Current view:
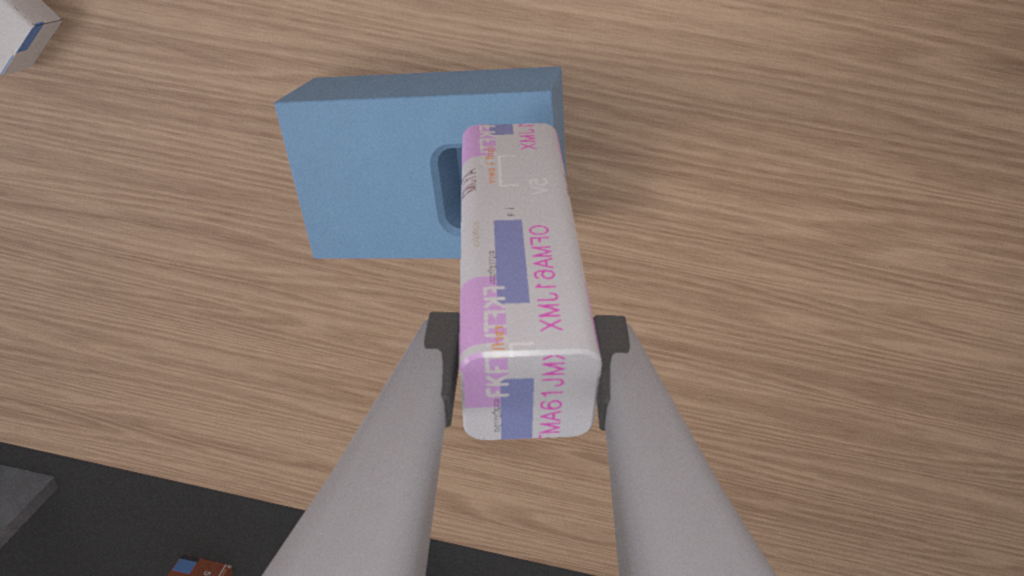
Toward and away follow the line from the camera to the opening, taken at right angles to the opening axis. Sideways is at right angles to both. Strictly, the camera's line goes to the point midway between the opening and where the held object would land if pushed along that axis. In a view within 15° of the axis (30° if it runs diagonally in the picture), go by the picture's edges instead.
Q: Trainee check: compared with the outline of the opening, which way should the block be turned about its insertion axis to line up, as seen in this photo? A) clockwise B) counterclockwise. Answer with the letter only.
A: B
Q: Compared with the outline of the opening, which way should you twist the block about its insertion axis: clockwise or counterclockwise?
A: Twist it counterclockwise.
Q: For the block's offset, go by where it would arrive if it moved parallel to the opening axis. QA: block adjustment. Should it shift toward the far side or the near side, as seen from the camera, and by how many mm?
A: Far side, 16.5 mm
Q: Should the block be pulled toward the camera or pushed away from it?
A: pushed
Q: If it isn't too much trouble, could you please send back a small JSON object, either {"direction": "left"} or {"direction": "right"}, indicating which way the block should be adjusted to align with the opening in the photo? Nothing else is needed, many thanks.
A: {"direction": "left"}
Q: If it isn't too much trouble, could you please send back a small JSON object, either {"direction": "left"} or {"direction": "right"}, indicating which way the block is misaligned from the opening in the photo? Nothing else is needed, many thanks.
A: {"direction": "right"}
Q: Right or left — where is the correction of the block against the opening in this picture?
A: Left
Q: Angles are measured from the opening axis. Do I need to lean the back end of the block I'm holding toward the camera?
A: Yes.
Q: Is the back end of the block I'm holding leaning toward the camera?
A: No.
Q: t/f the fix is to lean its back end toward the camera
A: true
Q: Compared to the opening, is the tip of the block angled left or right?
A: Left.
